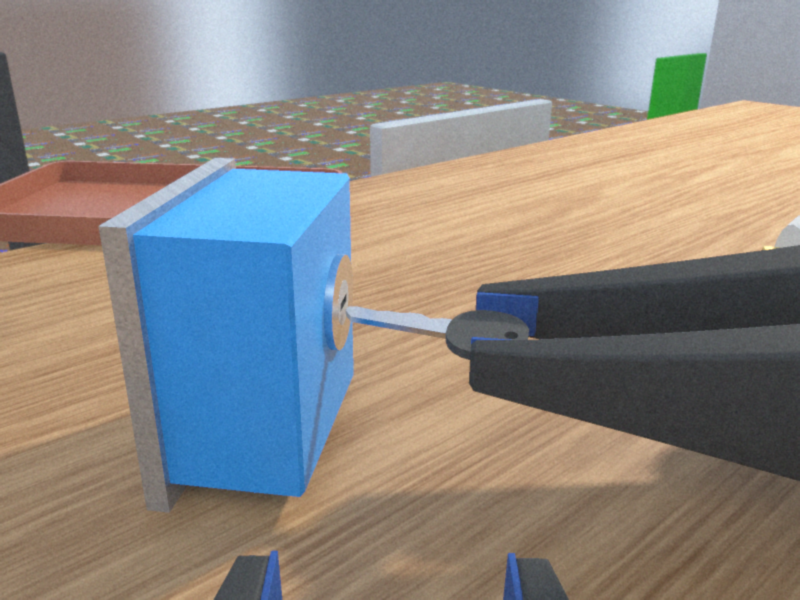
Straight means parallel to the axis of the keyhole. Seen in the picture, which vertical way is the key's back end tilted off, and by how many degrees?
Down, 5.4°
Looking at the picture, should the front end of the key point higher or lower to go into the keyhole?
lower
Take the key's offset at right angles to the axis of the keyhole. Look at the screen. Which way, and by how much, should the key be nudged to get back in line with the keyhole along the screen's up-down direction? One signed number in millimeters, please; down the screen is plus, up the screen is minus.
-2.5 mm
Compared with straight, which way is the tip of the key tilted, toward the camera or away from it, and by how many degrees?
Away from the camera, 10.3°
